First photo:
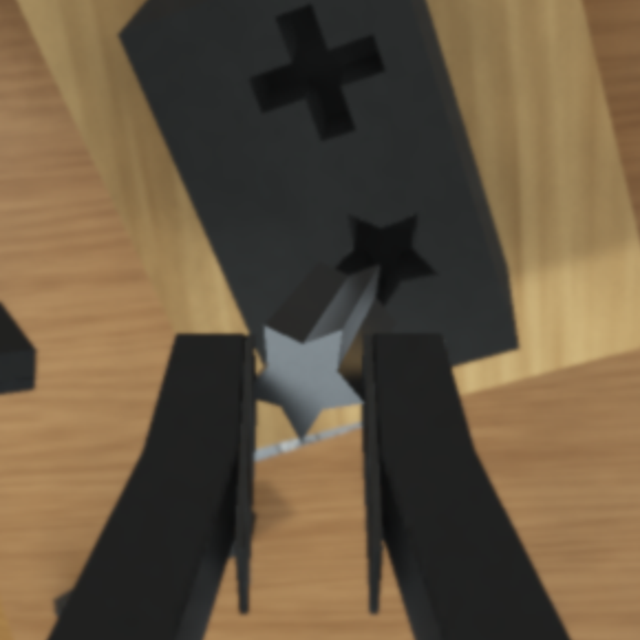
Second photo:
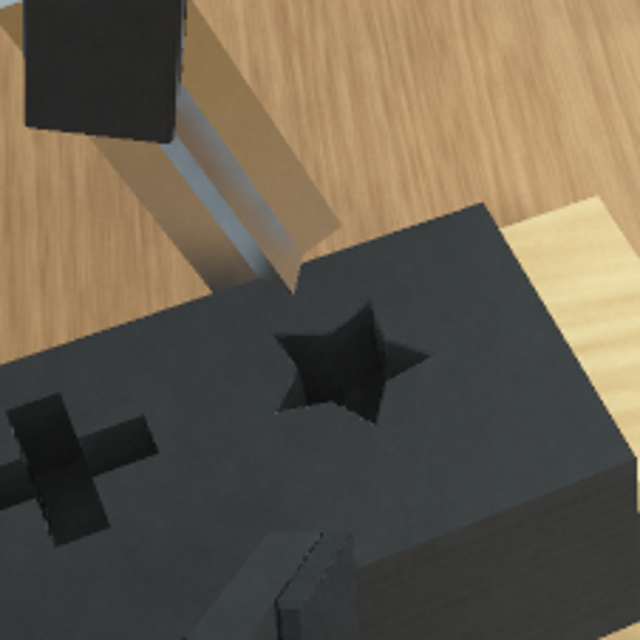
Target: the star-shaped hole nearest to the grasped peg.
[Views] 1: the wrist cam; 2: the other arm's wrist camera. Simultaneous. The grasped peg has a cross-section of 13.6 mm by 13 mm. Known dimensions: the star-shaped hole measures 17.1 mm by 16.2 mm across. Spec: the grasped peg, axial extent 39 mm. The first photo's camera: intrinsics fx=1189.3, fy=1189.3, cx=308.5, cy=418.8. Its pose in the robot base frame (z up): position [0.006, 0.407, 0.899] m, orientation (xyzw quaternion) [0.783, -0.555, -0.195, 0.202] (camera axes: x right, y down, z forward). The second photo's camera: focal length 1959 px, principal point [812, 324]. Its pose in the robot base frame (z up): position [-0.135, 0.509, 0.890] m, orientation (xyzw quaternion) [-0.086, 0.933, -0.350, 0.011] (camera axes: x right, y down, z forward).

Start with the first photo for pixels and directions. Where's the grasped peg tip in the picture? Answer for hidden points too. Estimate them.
[348, 304]
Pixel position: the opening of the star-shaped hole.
[382, 258]
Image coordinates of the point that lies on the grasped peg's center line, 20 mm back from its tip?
[327, 337]
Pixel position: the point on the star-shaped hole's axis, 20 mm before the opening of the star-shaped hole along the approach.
[378, 316]
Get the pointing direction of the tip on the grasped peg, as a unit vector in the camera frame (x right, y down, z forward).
[0.16, -0.30, 0.94]
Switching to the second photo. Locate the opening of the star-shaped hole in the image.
[345, 364]
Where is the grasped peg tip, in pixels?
[271, 244]
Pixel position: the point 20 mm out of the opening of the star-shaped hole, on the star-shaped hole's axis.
[317, 235]
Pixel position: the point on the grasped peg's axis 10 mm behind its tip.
[225, 181]
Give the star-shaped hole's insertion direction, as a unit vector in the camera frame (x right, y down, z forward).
[-0.04, 0.65, 0.76]
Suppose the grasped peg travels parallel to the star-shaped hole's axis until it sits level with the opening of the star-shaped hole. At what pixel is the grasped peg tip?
[309, 398]
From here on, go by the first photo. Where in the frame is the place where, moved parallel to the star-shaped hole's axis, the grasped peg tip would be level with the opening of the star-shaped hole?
[356, 235]
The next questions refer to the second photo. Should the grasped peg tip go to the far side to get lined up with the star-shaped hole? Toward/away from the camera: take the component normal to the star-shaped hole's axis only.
Yes
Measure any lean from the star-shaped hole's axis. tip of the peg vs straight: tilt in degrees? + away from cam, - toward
+2°
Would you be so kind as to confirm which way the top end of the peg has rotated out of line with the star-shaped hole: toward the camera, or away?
Toward
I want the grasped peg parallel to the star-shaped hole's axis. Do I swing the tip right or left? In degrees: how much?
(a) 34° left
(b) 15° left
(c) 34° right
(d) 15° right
b
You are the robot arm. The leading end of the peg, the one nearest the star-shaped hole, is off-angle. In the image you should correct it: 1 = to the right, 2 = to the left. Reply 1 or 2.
2
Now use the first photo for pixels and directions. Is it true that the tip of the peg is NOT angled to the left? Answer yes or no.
yes
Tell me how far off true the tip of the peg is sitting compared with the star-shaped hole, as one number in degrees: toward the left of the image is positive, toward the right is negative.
-5°
